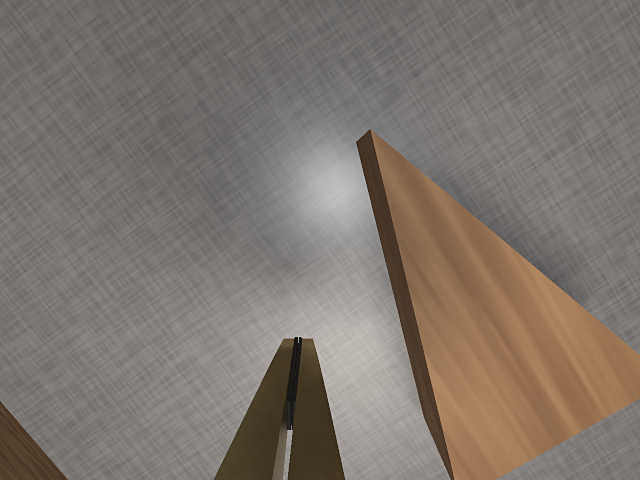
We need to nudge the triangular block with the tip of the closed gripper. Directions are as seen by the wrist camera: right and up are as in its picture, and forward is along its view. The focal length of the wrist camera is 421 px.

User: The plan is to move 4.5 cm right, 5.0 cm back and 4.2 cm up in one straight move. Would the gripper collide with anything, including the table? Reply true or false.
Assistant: false
